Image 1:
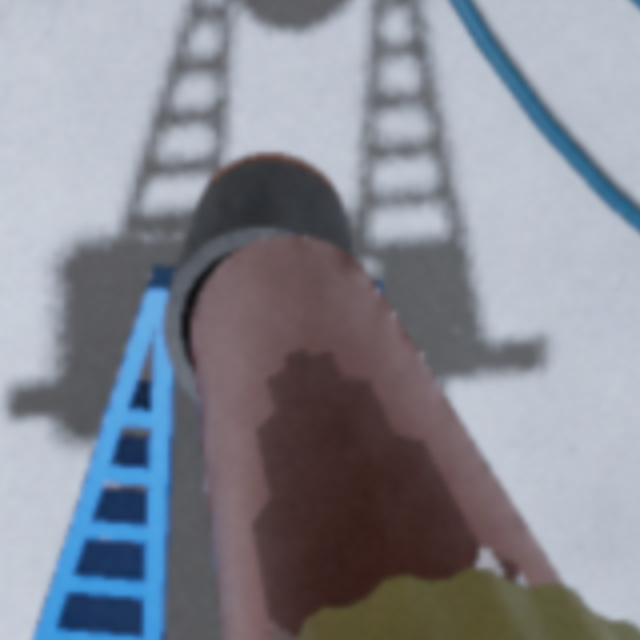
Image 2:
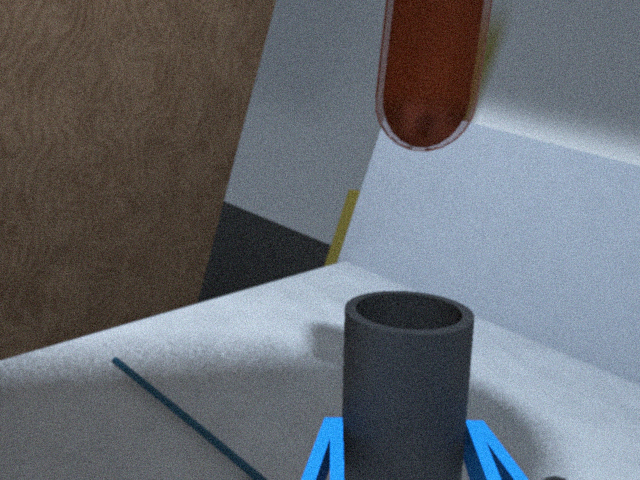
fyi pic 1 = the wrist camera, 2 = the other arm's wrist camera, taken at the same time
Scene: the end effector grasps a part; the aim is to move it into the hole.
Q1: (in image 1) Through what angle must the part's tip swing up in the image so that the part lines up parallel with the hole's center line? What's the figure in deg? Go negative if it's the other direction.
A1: +1.1
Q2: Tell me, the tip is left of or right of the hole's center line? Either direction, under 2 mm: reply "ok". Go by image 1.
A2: right
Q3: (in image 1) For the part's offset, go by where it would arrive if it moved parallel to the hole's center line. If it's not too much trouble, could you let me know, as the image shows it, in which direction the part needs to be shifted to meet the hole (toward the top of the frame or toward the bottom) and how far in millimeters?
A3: Toward the bottom of the frame, 9.2 mm
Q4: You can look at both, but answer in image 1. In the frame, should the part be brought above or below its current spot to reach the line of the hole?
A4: Below
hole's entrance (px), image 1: (262, 328)
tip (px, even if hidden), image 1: (283, 314)
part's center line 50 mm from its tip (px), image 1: (333, 459)
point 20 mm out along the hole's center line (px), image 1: (259, 373)
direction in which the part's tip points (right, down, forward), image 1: [-0.01, 0.00, 1.00]
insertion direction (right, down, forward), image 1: [0.08, -0.02, 1.00]
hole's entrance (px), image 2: (407, 309)
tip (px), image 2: (418, 150)
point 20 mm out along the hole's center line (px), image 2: (413, 207)
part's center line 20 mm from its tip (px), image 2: (432, 46)
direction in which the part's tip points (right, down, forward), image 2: [-0.10, 0.98, 0.16]
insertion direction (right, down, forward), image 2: [-0.01, 0.98, 0.19]
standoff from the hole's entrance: 30.5 mm
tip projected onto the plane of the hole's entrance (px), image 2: (411, 295)
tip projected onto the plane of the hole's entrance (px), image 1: (285, 253)
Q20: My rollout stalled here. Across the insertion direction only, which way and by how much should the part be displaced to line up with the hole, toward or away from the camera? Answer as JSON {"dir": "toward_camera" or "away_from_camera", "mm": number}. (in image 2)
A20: {"dir": "toward_camera", "mm": 9.5}
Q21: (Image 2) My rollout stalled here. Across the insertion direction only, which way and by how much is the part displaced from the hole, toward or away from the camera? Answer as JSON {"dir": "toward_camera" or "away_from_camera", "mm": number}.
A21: {"dir": "away_from_camera", "mm": 9.5}
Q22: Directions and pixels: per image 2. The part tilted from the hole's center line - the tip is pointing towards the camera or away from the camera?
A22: towards
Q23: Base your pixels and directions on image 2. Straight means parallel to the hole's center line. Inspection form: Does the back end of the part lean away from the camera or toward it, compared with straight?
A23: The back end leans 2.2° away from the camera.
